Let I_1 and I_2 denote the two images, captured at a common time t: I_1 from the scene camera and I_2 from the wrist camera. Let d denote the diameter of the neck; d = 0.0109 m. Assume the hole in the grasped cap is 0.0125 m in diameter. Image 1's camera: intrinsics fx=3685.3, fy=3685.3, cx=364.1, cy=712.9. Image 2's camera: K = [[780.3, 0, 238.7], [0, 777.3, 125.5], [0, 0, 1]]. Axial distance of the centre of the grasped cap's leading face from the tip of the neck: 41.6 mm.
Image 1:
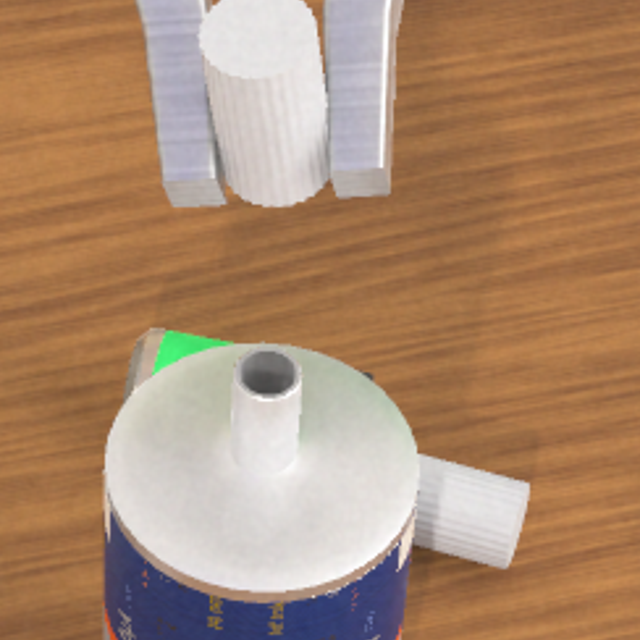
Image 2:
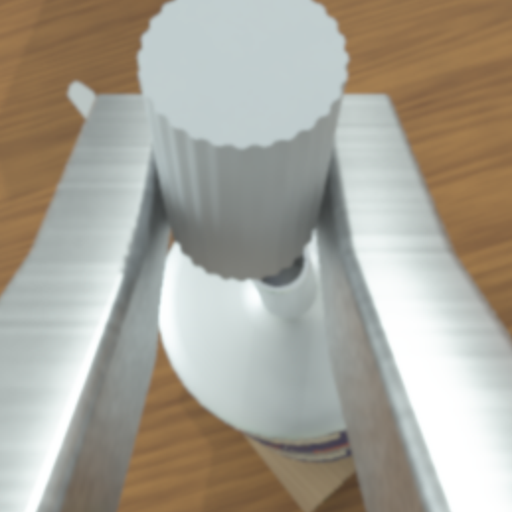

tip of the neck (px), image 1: (267, 372)
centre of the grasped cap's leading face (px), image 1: (278, 162)
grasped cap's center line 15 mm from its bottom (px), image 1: (268, 97)
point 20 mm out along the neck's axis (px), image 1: (272, 289)
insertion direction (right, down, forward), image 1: [-0.06, 0.56, 0.83]
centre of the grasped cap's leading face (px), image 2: (242, 210)
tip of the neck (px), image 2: (277, 260)
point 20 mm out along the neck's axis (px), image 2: (263, 220)
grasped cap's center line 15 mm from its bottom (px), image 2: (242, 145)
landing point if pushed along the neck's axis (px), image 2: (278, 298)
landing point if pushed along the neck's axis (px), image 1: (267, 342)
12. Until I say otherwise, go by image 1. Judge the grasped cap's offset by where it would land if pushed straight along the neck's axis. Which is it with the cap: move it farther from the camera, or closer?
Move it closer to the camera, 6.2 mm.
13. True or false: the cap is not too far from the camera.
False
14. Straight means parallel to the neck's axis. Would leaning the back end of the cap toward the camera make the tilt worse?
Yes
